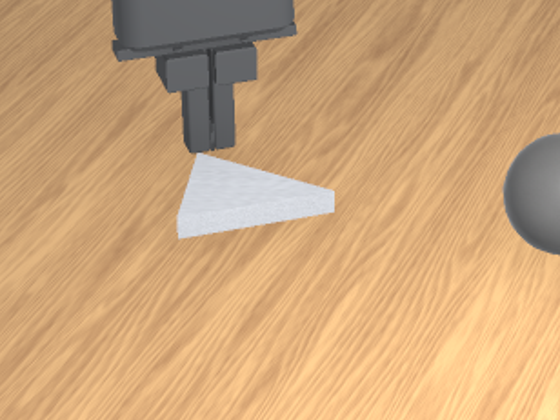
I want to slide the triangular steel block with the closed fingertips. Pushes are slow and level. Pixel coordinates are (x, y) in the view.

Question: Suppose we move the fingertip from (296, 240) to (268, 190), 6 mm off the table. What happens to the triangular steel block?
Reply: It slides, and turns counterclockwise by about 25° (seen from above).

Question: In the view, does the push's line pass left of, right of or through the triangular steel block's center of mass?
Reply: Right of it

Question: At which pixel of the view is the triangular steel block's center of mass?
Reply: (236, 196)

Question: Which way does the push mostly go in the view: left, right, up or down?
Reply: up
